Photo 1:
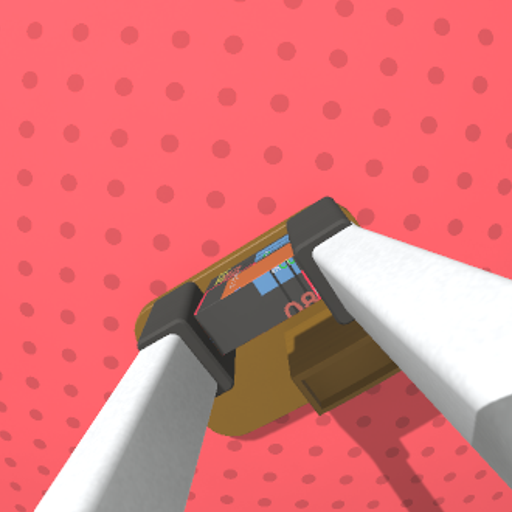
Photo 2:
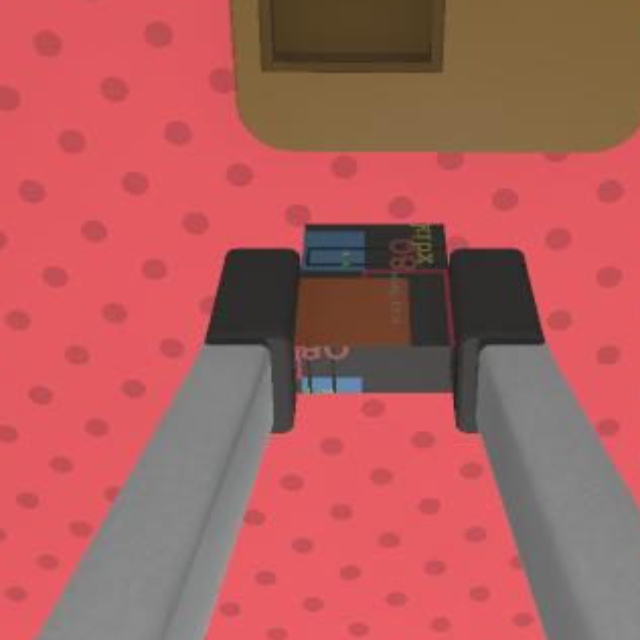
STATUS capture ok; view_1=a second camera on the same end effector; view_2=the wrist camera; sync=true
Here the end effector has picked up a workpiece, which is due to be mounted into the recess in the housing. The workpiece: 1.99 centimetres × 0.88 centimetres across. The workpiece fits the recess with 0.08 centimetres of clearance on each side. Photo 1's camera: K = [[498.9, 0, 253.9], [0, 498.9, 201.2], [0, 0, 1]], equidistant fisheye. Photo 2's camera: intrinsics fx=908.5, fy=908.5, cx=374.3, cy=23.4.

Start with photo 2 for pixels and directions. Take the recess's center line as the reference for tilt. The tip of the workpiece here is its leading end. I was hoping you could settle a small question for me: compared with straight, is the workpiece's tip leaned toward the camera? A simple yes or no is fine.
Yes
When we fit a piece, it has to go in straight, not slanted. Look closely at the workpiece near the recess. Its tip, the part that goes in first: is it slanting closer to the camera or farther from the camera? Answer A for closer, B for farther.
A
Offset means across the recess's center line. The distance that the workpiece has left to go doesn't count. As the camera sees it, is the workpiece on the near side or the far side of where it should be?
the far side
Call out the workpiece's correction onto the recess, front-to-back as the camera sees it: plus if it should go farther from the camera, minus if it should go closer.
-34 mm
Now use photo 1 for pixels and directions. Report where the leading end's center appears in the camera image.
[262, 272]
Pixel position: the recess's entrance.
[351, 374]
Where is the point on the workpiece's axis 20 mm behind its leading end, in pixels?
[258, 303]
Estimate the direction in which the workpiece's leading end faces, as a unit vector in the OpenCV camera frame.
[0.06, -0.12, 0.99]
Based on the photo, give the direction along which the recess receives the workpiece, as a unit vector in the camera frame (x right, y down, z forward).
[-0.01, -0.22, 0.97]
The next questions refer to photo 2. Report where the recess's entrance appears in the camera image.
[351, 27]
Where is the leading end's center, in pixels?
[374, 246]
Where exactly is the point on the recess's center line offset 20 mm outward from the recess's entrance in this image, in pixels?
[347, 95]
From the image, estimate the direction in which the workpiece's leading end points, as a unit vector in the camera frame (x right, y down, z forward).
[0.00, -0.49, 0.87]
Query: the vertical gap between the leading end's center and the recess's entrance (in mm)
2 mm
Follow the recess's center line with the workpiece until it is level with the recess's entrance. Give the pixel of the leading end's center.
[374, 238]
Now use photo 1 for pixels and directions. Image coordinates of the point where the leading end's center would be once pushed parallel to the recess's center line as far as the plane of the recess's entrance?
[262, 269]
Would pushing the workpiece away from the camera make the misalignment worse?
No
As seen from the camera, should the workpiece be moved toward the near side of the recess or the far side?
far
